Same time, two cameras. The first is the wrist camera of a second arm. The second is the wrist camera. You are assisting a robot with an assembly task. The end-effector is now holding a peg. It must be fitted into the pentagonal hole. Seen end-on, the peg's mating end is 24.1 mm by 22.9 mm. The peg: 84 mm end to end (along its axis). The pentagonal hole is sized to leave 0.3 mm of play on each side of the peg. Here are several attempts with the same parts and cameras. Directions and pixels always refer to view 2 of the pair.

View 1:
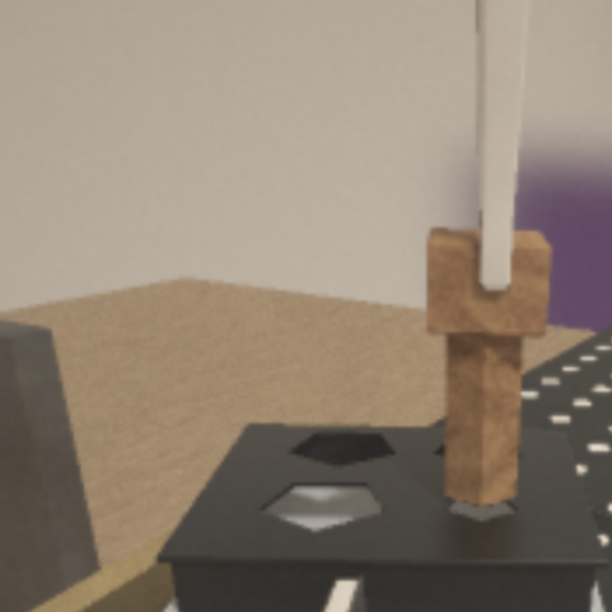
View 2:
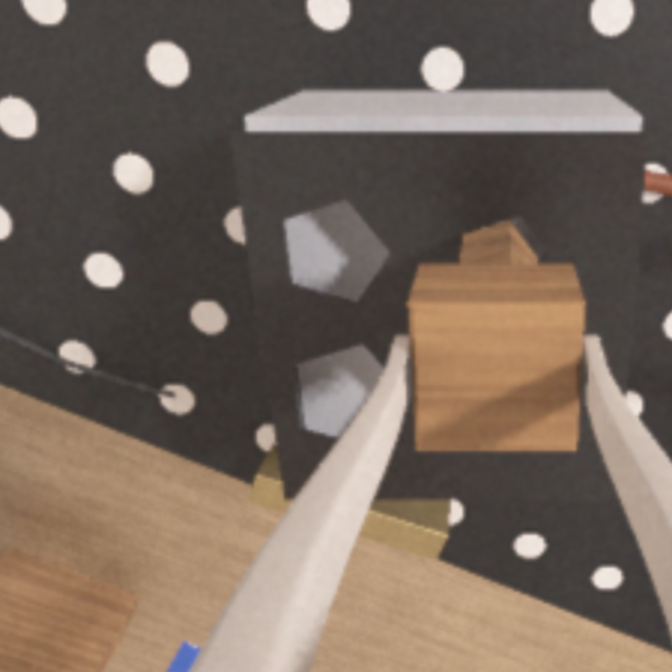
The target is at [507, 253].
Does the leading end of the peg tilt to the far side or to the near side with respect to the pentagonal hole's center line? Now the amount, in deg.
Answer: 0°

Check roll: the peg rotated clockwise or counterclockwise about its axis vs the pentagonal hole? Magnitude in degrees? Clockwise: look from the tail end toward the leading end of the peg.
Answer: 0°

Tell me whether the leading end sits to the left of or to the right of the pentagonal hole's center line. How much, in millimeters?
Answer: 3.4 mm left
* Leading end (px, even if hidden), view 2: [496, 256]

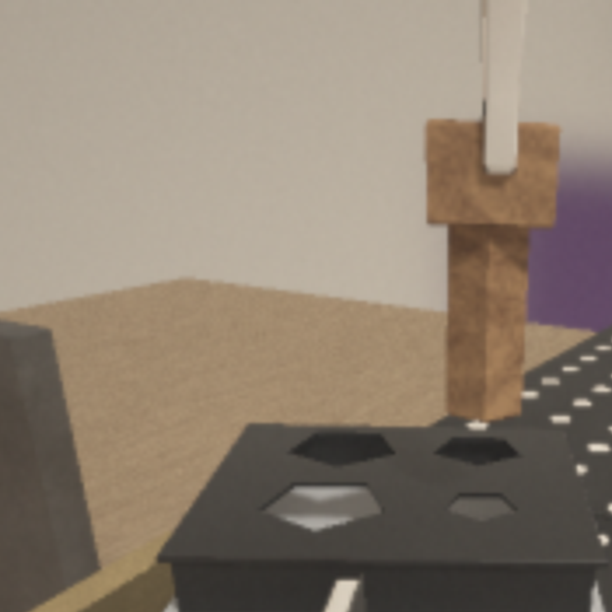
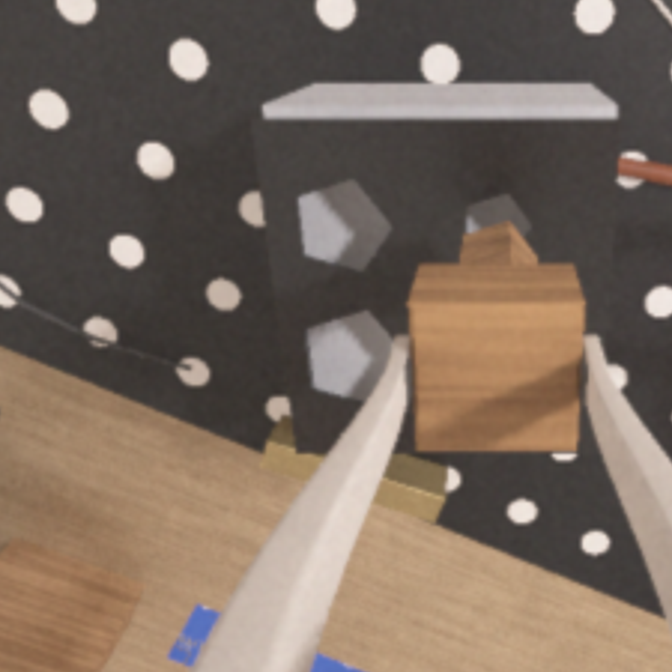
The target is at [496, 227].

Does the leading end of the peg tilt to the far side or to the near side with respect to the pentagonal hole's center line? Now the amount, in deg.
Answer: 0°

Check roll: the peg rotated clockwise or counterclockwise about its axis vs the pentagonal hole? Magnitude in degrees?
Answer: 0°

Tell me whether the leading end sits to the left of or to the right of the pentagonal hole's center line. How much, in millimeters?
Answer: 0.0 mm
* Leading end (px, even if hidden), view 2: [496, 256]

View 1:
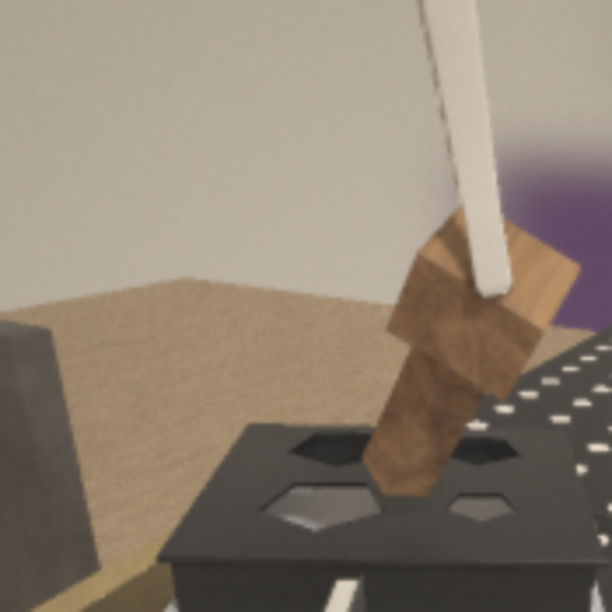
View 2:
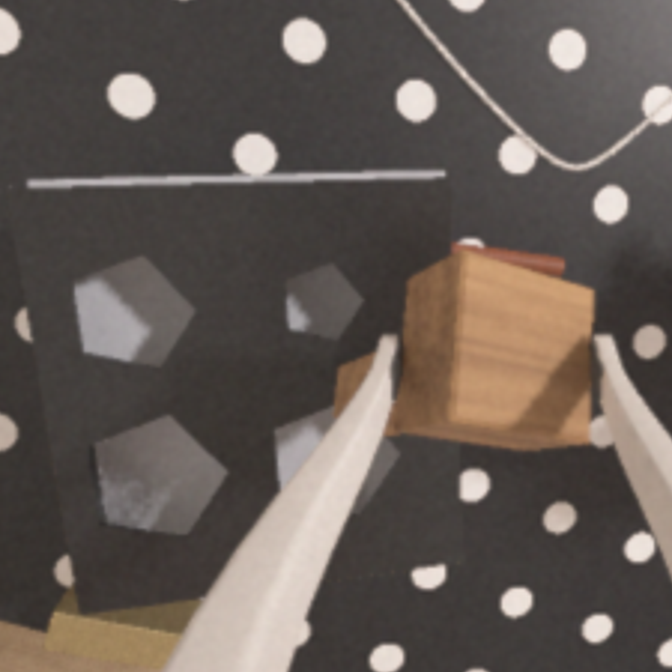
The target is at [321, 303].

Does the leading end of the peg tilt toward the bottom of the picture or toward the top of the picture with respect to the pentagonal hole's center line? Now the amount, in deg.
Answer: 22° down

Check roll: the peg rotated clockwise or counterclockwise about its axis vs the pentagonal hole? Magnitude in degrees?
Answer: 16° clockwise

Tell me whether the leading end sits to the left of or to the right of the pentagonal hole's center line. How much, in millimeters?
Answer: 12.1 mm right
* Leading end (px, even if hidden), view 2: [366, 397]

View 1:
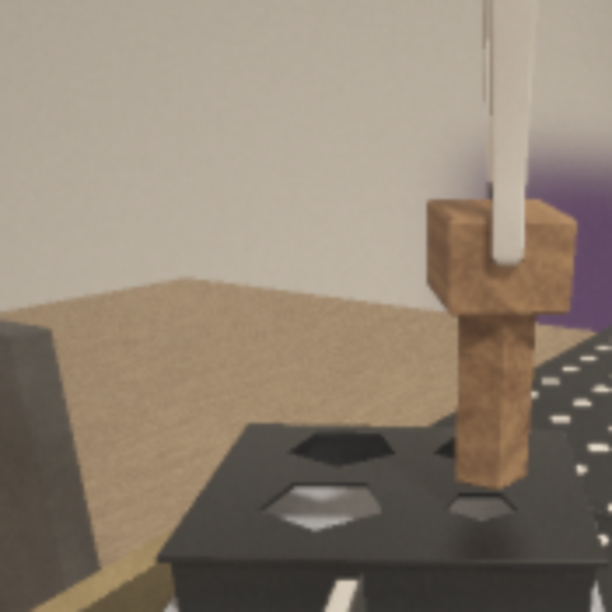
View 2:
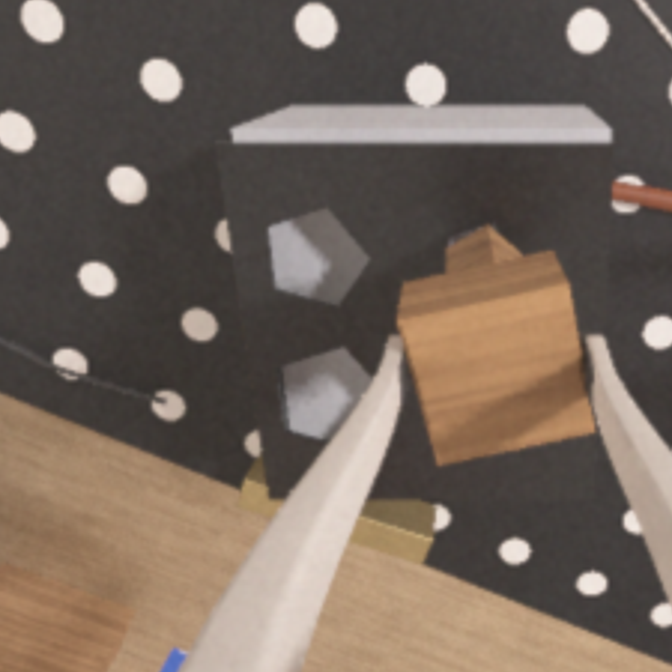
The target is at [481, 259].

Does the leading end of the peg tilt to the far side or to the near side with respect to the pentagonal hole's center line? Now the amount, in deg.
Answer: 0°

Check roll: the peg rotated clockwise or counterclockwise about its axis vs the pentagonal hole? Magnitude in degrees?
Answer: 12° counterclockwise

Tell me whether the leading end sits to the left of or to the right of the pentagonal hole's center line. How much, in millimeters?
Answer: 0.6 mm right
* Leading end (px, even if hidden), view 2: [483, 262]

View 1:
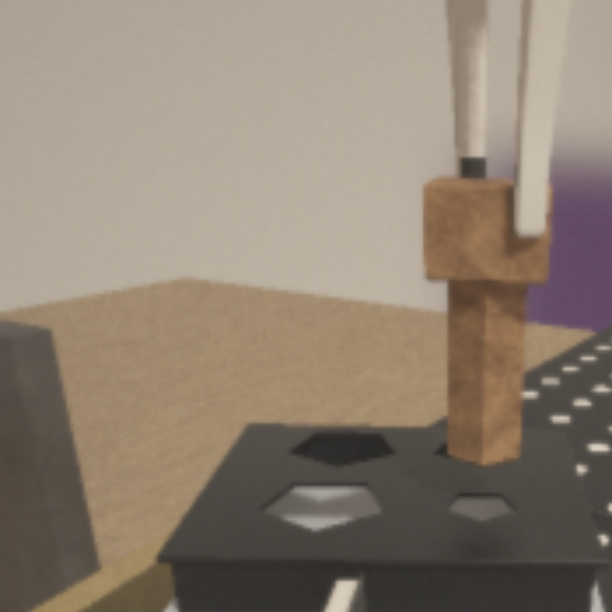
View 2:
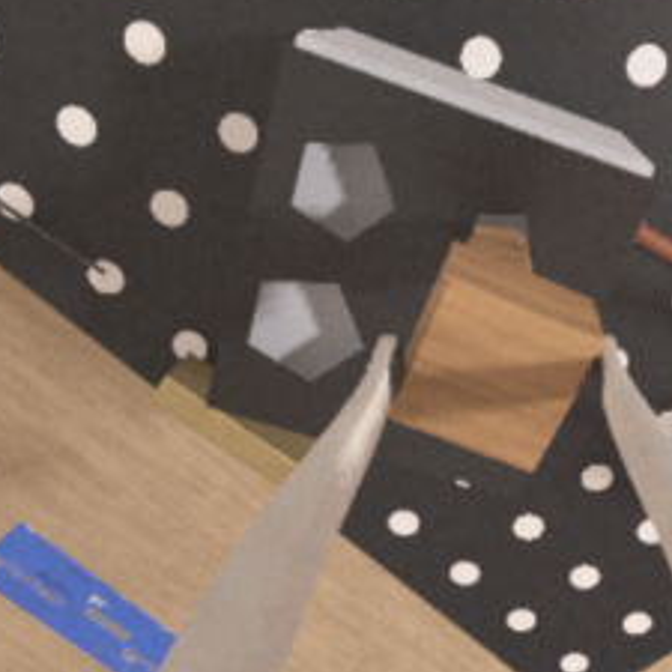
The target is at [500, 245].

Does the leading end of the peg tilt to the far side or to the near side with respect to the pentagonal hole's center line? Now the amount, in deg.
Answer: 0°

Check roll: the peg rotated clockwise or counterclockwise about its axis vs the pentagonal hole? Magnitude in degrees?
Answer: 4° clockwise

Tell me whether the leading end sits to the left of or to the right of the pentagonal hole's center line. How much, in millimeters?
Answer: 1.6 mm left
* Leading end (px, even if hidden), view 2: [496, 257]

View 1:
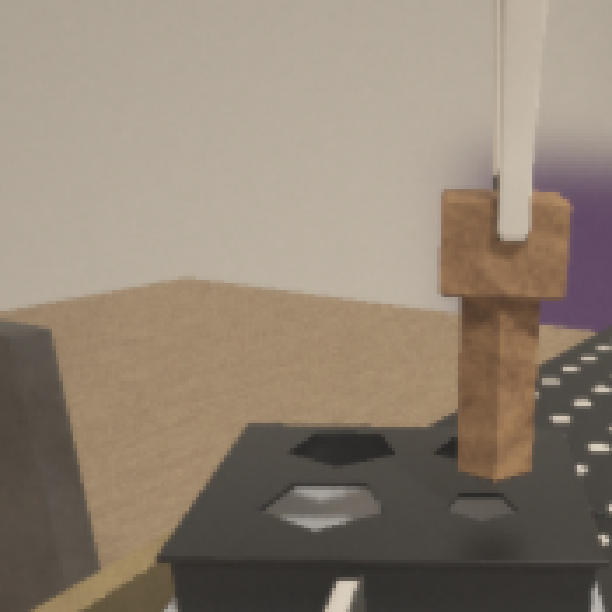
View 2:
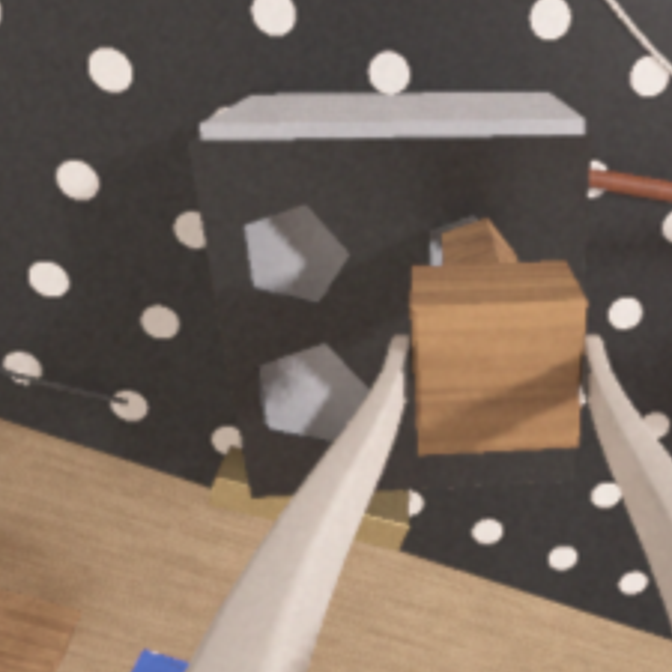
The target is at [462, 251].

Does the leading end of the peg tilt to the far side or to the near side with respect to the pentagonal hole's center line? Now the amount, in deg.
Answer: 0°

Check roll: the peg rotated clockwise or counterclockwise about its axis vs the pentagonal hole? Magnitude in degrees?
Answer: 0°

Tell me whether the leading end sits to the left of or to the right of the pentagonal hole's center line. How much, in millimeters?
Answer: 3.8 mm right
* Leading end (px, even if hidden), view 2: [474, 254]
